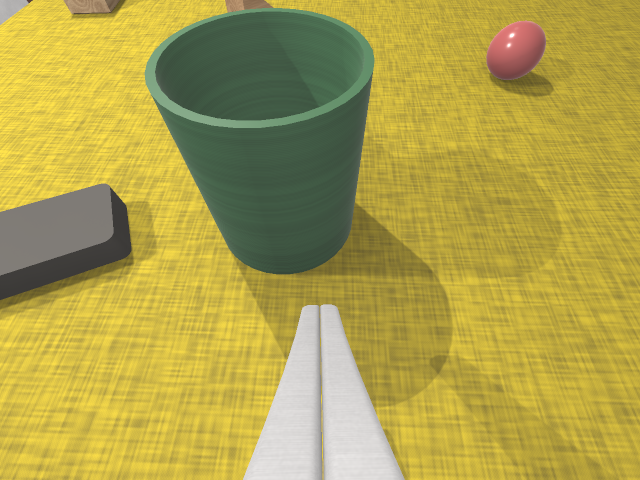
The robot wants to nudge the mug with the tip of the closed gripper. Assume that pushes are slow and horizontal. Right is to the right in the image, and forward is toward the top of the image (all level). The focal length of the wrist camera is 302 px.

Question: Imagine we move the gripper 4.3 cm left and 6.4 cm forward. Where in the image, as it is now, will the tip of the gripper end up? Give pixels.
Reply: (226, 177)

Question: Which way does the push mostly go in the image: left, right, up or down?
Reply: up

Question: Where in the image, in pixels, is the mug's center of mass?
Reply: (273, 161)

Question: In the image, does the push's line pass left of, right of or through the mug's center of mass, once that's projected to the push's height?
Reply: Left of it

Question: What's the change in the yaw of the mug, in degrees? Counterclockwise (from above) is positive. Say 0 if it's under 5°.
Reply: -22
